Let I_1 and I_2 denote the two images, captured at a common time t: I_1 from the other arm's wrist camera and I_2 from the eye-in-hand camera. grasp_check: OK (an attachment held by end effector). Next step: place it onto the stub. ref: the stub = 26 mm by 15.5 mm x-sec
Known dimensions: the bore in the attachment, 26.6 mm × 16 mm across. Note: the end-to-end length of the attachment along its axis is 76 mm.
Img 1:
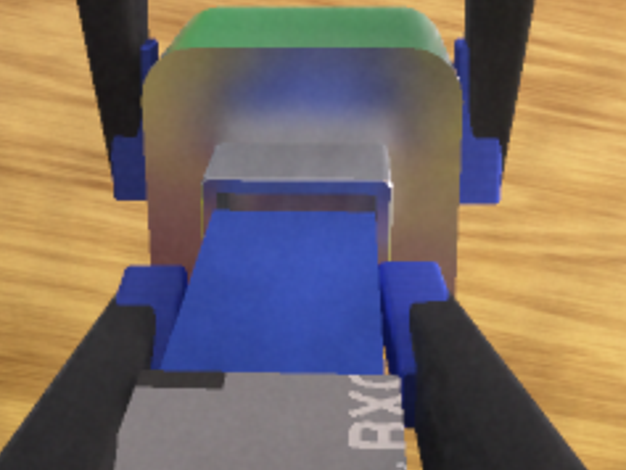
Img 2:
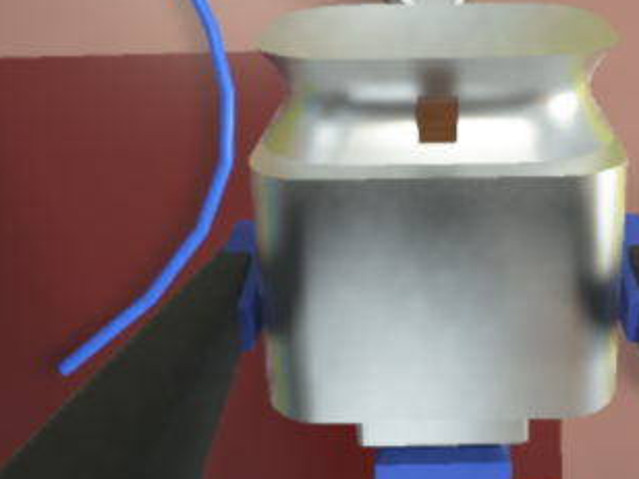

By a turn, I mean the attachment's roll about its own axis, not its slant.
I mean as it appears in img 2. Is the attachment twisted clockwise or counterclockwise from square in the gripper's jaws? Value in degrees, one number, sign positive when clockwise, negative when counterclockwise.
0
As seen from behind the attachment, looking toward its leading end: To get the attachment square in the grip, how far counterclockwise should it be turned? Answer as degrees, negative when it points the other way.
0
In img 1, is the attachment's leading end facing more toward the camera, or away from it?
Toward
